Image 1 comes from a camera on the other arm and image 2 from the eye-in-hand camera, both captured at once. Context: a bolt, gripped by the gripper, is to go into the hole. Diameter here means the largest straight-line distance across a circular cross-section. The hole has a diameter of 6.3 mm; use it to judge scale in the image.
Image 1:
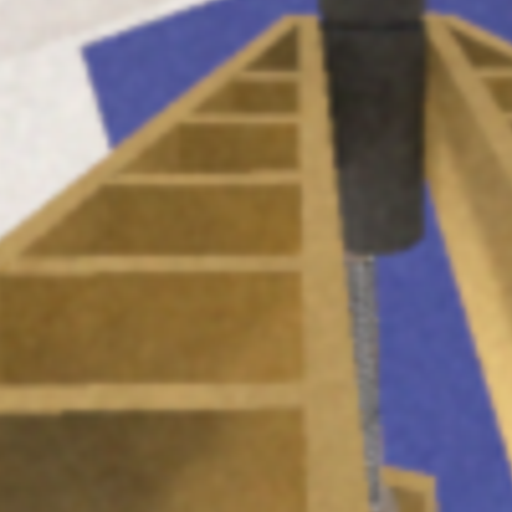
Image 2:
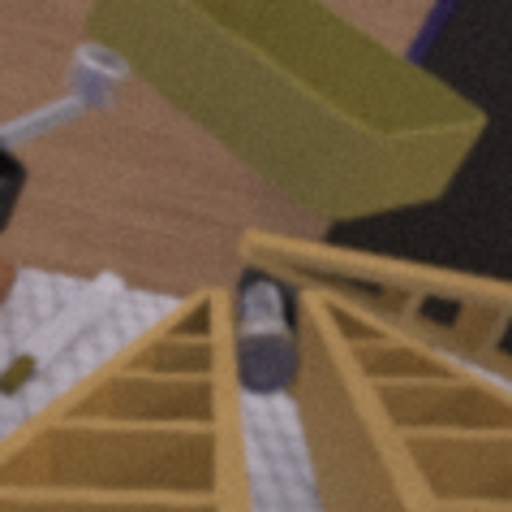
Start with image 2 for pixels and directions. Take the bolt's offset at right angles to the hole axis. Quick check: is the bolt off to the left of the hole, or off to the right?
It's off to the left.
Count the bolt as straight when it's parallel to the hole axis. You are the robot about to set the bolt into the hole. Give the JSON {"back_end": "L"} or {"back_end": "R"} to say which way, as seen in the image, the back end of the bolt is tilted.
{"back_end": "L"}
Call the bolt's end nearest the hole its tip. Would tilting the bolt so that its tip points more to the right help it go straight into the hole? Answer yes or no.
no
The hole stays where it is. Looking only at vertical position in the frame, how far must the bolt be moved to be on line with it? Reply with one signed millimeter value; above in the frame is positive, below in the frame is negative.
-3.6 mm
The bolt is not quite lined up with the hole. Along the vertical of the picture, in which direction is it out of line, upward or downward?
Upward
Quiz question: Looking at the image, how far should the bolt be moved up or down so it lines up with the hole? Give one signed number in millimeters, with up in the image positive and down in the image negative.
-3.6 mm
